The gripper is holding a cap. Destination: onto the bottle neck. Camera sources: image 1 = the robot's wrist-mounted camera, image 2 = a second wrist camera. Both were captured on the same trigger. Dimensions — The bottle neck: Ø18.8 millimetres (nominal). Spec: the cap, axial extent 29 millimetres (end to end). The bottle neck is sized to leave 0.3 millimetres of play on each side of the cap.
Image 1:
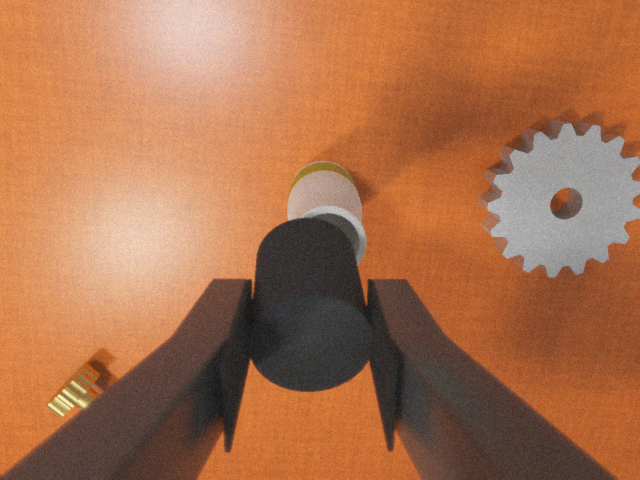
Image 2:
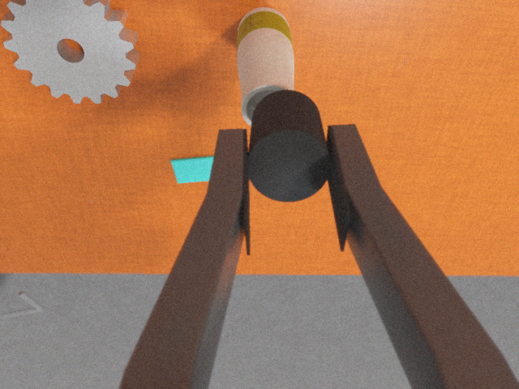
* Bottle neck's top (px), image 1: [327, 244]
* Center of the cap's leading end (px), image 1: [305, 260]
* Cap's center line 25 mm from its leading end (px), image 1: [310, 332]
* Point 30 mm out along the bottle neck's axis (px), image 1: [332, 293]
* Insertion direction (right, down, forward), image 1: [-0.02, -0.30, 0.95]
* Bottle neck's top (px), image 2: [268, 109]
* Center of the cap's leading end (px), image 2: [286, 122]
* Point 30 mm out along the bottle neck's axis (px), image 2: [272, 169]
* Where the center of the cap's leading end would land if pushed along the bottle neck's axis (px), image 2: [284, 106]
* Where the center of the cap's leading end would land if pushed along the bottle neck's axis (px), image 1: [306, 248]

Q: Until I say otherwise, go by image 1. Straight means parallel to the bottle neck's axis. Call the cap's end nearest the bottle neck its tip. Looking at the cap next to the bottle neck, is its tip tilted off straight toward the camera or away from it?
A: Its tip is tilted off toward the camera.

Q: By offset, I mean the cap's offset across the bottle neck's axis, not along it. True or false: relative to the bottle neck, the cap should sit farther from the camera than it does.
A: False

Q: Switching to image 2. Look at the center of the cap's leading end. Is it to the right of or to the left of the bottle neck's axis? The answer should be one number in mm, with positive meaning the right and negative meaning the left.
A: 5

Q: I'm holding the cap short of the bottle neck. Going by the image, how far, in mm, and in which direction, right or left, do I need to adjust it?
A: 5 mm, left
